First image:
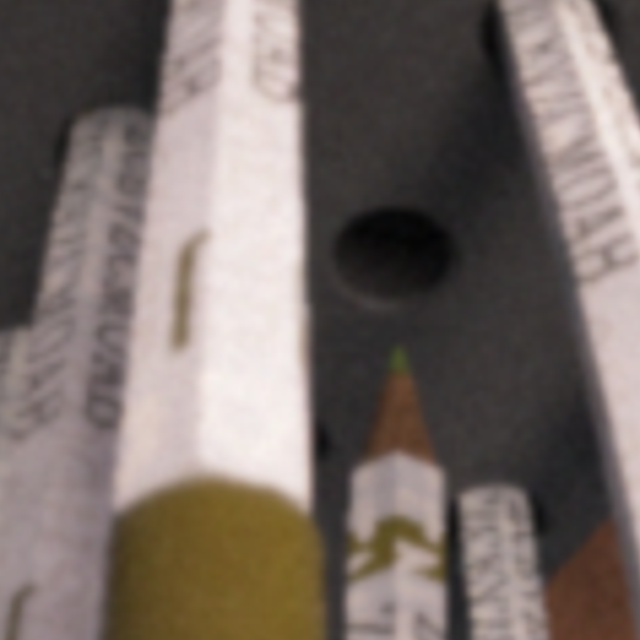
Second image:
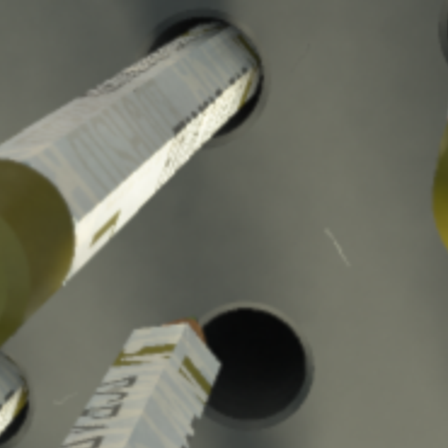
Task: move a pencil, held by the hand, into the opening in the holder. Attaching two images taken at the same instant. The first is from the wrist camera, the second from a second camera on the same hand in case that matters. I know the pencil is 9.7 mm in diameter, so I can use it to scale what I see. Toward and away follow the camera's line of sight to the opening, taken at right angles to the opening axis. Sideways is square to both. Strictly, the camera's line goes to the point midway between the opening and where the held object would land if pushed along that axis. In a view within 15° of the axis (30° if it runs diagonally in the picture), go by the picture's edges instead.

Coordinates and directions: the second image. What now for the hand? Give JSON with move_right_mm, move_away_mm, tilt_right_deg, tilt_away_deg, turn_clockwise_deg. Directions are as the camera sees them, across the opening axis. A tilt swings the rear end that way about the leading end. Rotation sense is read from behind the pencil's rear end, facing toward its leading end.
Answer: {"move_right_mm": 7.2, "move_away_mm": 3.4, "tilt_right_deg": -2, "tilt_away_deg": 3, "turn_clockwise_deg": 0}
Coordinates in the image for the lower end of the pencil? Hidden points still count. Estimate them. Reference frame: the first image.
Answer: (398, 349)
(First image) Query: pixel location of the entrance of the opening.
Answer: (394, 260)
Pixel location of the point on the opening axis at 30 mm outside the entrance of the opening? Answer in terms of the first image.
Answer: (413, 447)
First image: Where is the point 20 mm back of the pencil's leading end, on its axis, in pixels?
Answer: (397, 476)
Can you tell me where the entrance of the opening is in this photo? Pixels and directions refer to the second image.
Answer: (246, 366)
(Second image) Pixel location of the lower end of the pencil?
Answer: (192, 320)
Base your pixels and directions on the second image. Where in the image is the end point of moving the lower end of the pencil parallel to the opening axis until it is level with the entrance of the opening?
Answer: (200, 307)
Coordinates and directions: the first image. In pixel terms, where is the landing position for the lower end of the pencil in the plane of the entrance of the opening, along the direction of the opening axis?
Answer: (394, 318)
